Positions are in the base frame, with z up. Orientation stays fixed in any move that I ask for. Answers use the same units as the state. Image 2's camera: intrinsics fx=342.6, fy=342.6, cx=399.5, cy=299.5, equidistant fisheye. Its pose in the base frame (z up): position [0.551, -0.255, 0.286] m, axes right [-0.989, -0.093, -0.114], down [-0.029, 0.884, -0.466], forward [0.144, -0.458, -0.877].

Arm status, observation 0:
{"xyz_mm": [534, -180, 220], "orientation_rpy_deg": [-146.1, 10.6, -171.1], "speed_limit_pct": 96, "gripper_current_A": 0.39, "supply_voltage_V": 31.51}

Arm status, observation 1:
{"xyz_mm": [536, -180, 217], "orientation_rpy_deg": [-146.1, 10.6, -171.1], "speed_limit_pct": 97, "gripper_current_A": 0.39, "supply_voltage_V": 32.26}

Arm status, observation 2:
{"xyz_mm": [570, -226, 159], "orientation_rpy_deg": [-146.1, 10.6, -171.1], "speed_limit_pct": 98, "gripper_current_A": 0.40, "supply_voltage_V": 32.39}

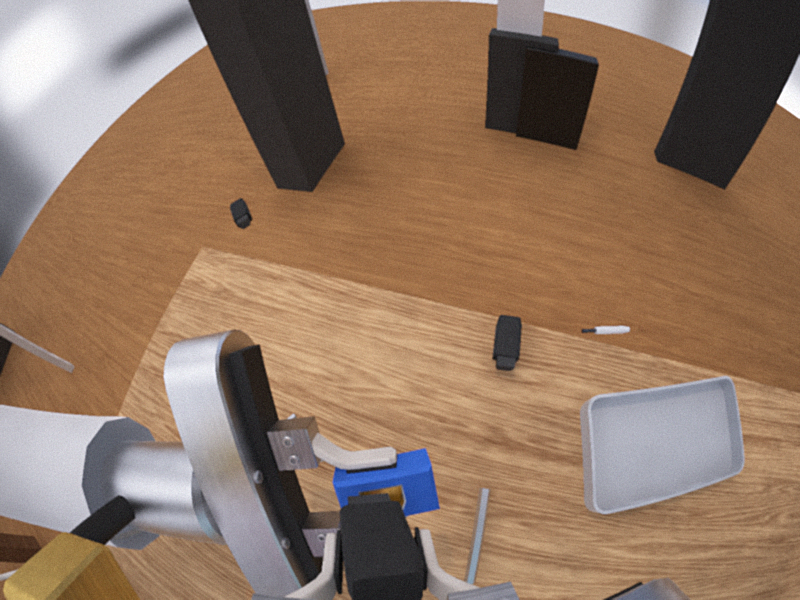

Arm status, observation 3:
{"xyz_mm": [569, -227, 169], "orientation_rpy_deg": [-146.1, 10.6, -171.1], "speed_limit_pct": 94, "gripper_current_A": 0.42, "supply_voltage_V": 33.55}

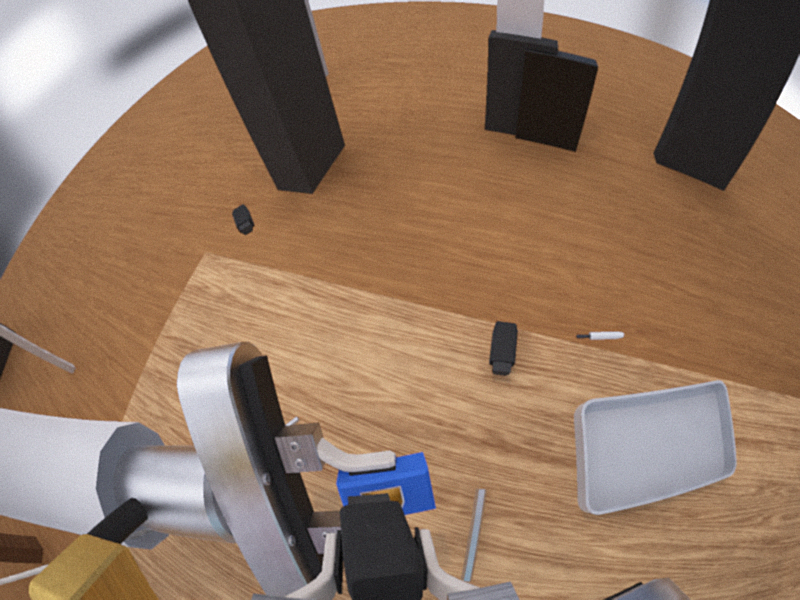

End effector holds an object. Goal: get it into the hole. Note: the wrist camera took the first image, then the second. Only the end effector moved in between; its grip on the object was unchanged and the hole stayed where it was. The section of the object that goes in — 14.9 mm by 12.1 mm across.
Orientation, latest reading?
[-146.1, 10.6, -171.1]
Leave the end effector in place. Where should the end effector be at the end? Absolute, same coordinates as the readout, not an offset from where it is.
[569, -227, 169]
